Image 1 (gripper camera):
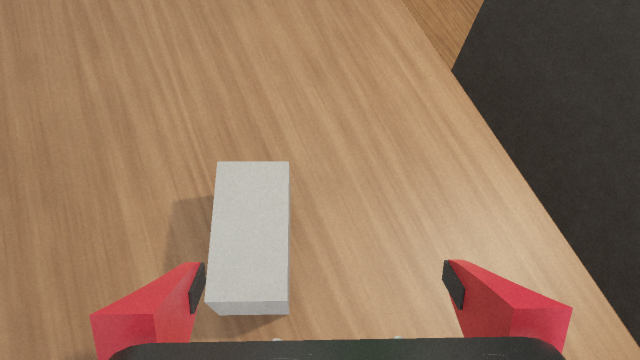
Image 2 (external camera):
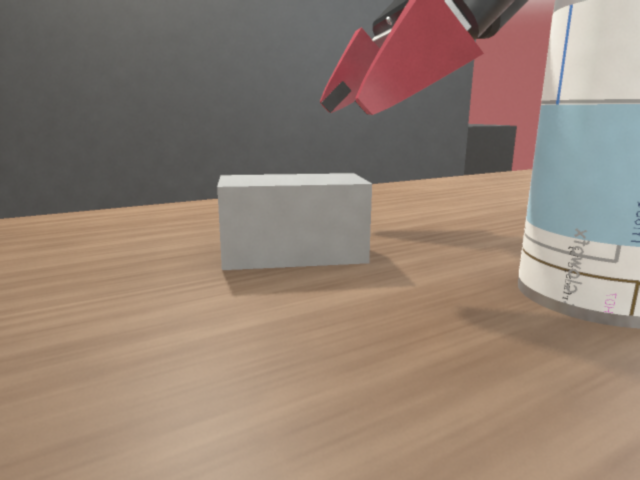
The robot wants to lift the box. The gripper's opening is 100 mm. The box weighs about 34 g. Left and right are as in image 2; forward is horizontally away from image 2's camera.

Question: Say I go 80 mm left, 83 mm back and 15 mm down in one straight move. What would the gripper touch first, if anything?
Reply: Nothing
